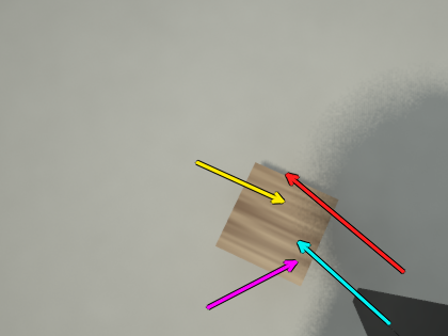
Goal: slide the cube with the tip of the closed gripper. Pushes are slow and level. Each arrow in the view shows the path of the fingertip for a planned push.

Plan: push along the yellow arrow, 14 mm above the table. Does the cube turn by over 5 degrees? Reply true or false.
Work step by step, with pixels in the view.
The push goes from [197, 162] to [282, 201].
In the view, it goes mostly right.
The center of mass is at [279, 224].
The push's line passes above the center of mass.
Pushing right, above the center of mass, turns it clockwise.
Answer: true
